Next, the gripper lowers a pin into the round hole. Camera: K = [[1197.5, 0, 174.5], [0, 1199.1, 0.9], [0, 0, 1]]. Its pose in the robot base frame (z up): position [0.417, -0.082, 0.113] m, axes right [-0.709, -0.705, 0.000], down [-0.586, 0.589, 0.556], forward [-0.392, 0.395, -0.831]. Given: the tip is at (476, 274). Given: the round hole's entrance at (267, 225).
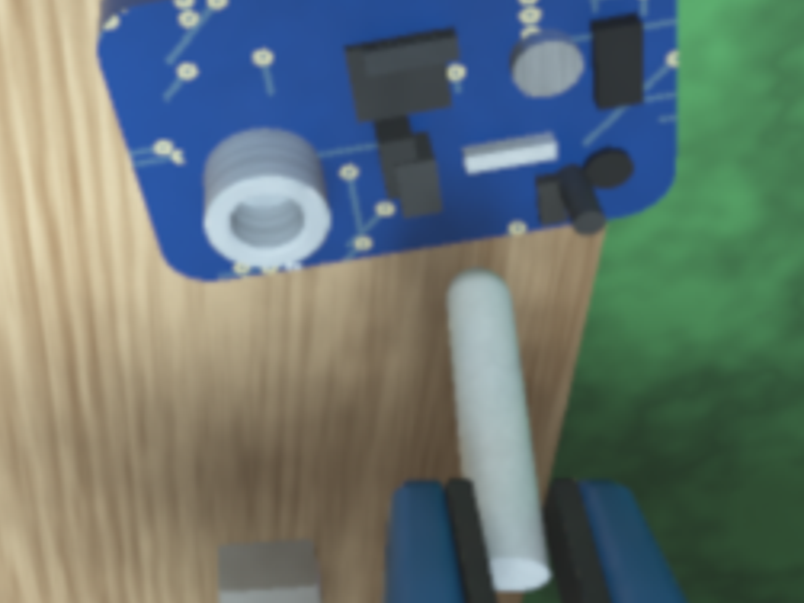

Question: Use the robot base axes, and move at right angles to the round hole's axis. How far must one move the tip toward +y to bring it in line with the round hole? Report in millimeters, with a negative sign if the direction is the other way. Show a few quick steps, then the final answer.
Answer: Move to the right ≈ -19.6 mm, along [-0.54, -0.84, 0.00]
Move away from the viewer ≈ 1.1 mm, along [-0.84, 0.54, 0.00]
y: -19.6 × -0.84 + 1.1 × 0.54 = 17.1 mm
So: 17.1
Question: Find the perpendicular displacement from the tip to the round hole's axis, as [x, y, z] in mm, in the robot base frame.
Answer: [9.7, 17.1, 0.0]
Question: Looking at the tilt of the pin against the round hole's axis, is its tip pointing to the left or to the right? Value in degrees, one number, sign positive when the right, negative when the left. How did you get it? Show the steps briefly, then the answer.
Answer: Tip at (476, 274)
20 mm back along its center line: (498, 475)
If it were straight, that would be at (527, 457)
The difference has a component of 29.8 px to the left
At about 12.36 px/mm, that's 29.8 / 12.36 = 2.4 mm
Its back end leans asin(2.4 / 20) = 7° that way, so its tip points to the right
So: 7
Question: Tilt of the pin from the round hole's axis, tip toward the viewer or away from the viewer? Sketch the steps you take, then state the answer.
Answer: If it were straight, the pin would be seen about 48° from end-on
It's seen about 55° from end-on
Its back end leans 55 - 48 = 7° away from the viewer, so its tip points toward the viewer
So: Toward
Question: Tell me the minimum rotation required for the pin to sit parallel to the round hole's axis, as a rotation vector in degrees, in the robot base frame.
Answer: [10, 2, 0]
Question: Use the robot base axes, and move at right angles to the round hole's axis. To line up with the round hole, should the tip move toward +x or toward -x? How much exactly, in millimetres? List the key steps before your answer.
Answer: Move to the right ≈ -19.6 mm, along [-0.54, -0.84, 0.00]
Move away from the viewer ≈ 1.1 mm, along [-0.84, 0.54, 0.00]
x: -19.6 × -0.54 + 1.1 × -0.84 = 9.7 mm
So: 9.7 mm +x
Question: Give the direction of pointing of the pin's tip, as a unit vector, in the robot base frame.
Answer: [0.04, -0.17, -0.99]
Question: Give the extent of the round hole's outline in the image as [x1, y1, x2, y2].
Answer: [230, 198, 305, 252]
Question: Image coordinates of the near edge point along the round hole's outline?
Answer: (261, 198)
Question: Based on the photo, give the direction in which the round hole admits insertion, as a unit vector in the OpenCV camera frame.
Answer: [0.00, -0.56, 0.83]
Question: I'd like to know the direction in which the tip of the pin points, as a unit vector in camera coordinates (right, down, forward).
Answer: [0.09, -0.67, 0.74]
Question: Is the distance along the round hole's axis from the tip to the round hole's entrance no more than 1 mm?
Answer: No
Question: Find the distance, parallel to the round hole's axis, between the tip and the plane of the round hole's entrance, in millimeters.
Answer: 11.9 mm
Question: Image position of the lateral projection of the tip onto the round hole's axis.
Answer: (275, 312)
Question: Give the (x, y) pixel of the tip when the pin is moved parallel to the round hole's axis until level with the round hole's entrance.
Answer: (452, 188)
